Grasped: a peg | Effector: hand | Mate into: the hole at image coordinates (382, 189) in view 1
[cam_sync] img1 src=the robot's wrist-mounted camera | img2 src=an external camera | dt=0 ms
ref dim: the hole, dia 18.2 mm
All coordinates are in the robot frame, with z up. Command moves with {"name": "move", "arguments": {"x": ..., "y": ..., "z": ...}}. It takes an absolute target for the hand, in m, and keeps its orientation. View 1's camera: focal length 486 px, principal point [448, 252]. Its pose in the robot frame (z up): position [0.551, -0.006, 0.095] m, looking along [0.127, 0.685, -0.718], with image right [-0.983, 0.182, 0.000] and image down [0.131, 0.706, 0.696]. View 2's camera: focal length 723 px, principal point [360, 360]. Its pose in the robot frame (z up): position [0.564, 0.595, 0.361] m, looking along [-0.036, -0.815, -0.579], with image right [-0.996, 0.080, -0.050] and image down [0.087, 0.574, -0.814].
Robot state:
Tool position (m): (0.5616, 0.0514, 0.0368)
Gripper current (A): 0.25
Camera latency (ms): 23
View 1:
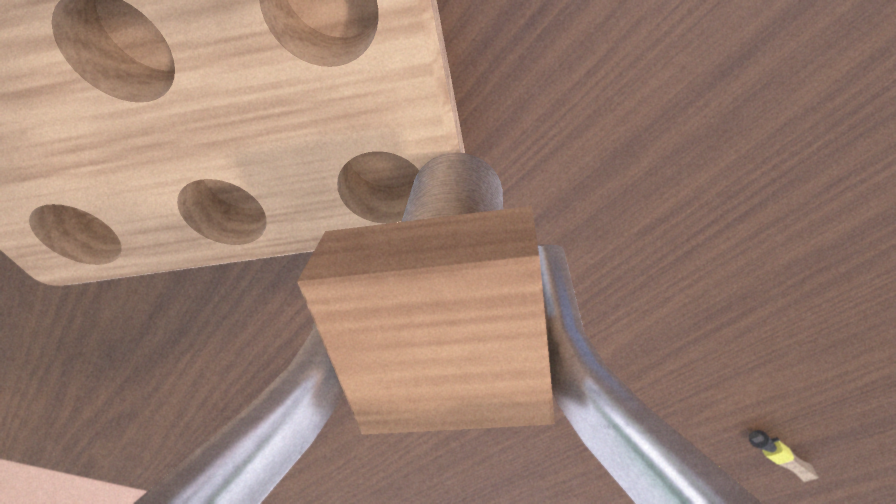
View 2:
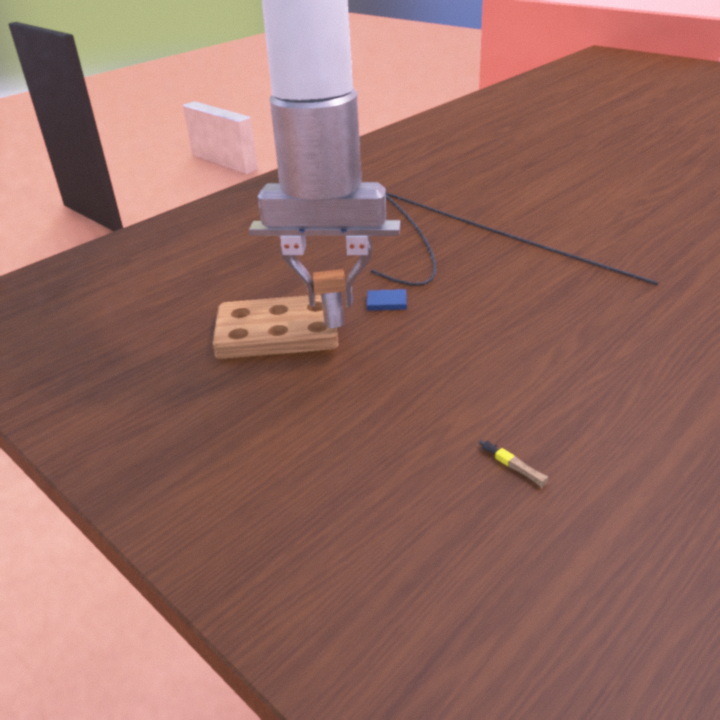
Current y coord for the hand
0.0514
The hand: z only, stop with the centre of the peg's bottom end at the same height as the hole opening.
{"name": "move", "arguments": {"x": 0.5616, "y": 0.0514, "z": 0.0350}}
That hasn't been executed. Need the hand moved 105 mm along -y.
{"name": "move", "arguments": {"x": 0.5616, "y": -0.0536, "z": 0.0368}}
